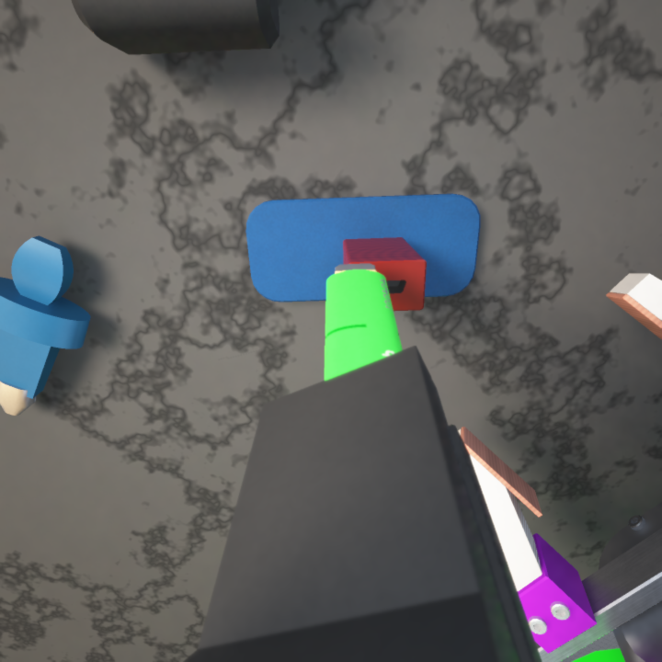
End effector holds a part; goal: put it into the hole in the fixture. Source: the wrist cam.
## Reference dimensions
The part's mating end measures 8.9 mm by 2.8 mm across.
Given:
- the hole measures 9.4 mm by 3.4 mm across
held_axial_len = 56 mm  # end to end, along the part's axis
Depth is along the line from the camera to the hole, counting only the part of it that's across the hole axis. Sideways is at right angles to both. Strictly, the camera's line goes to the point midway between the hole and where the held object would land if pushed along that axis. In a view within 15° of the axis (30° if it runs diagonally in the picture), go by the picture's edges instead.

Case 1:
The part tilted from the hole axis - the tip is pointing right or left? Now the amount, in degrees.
5° right
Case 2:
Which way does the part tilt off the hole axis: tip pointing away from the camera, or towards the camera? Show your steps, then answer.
Tip at [354, 268]
30 mm back along its center line: [363, 349]
If it were straight, that would be at [367, 316]
The difference has a component of 31.7 px away from the camera
At about 5.67 px/mm, that's 31.7 / 5.67 = 5.6 mm
Its tail end leans asin(5.6 / 30) = 11° that way, so its tip points towards the camera
Answer: Towards
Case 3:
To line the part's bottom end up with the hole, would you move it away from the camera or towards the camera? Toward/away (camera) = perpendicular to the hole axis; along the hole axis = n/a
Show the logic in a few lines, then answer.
Tip at [354, 268], hole at [387, 287]
Gap along the axis ≈ 5.8 mm
Pushed straight in, it lands at [353, 262]
Its miss has a component of 35.8 px towards the camera
Scale that way ≈ 3.96 px/mm
Offset = 35.8 / 3.96 = 9.0 mm
Answer: Away
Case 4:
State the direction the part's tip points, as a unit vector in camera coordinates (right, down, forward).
[0.00, -0.58, 0.82]
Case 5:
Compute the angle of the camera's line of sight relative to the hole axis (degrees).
19
